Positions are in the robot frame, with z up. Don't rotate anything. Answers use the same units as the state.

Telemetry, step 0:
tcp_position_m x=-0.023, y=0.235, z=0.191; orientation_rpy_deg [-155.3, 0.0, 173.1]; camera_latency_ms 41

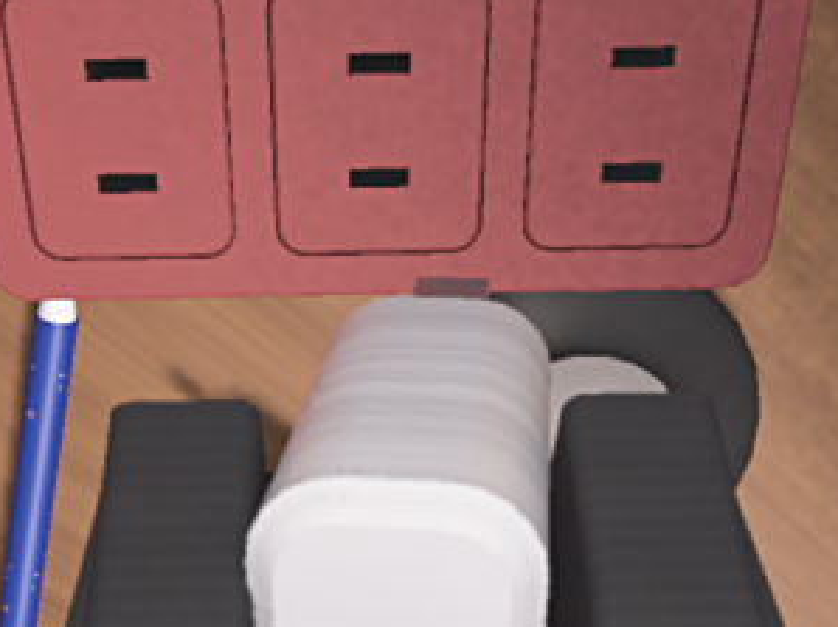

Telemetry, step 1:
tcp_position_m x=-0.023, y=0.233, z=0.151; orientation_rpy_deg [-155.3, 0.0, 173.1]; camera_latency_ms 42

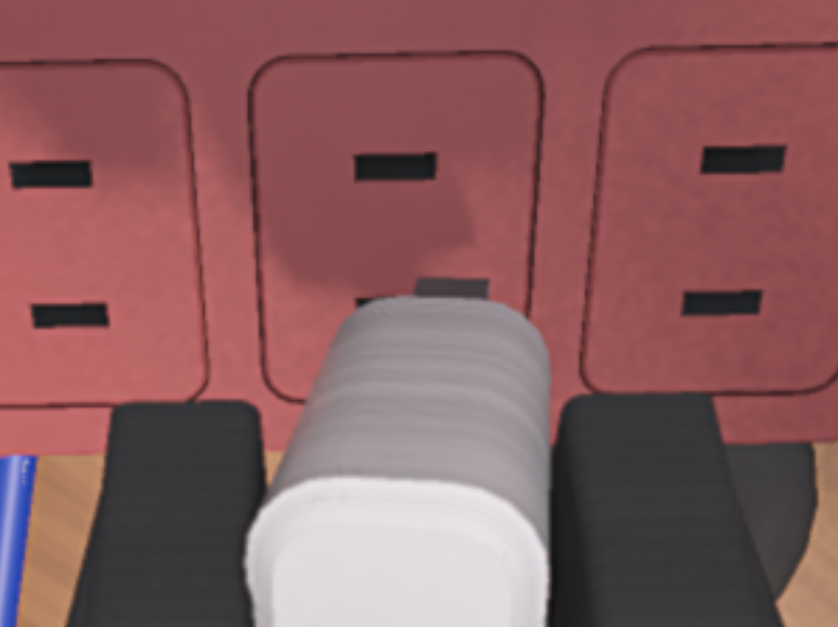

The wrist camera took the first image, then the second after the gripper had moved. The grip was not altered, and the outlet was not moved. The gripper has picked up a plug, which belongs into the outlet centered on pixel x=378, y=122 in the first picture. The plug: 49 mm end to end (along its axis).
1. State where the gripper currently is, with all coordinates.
x=-0.023, y=0.233, z=0.151
